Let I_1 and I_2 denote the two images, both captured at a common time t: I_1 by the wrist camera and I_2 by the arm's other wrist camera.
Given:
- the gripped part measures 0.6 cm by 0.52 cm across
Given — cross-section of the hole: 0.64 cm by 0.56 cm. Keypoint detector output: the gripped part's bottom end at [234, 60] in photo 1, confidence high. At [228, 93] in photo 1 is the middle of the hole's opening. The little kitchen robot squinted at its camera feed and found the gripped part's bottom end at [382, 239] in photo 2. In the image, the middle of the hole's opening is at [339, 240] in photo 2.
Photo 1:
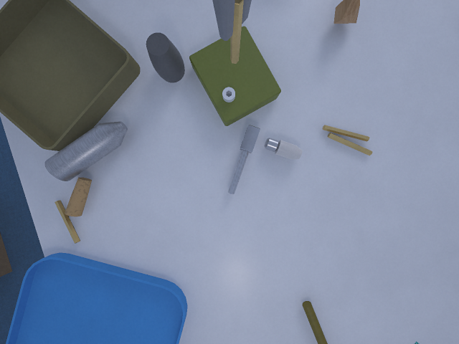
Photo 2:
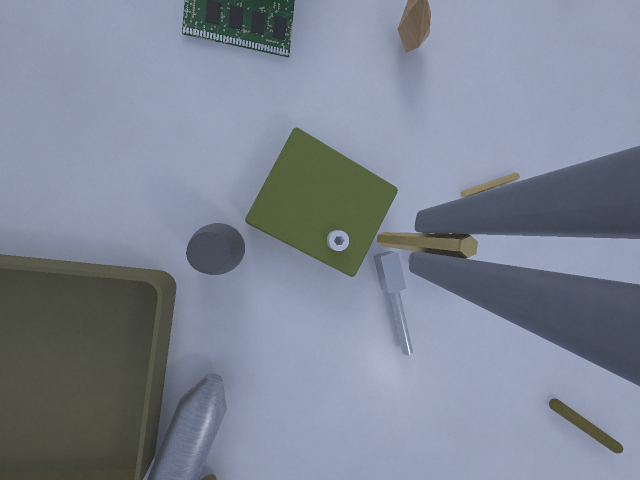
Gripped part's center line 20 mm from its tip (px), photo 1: [235, 42]
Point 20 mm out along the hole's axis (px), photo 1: [228, 85]
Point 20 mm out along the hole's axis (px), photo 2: [348, 242]
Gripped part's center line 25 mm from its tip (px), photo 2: [412, 241]
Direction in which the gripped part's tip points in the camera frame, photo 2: [-0.19, -0.04, 0.98]
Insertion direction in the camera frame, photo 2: [-0.19, -0.04, 0.98]
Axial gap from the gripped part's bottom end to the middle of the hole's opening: 59.0 mm
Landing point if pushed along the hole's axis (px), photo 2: [343, 235]
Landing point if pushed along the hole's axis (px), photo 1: [233, 92]

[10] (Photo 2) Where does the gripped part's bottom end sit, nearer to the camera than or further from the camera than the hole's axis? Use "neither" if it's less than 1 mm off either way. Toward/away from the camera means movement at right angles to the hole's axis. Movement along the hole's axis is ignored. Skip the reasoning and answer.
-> Further

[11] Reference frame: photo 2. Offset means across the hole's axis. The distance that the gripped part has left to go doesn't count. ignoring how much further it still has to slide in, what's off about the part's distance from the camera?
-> it's too far

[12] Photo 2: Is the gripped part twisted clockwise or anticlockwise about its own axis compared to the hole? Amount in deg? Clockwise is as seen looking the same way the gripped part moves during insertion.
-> 20° anticlockwise

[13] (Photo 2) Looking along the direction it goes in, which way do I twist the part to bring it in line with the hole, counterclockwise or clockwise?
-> Twist it 20° clockwise.
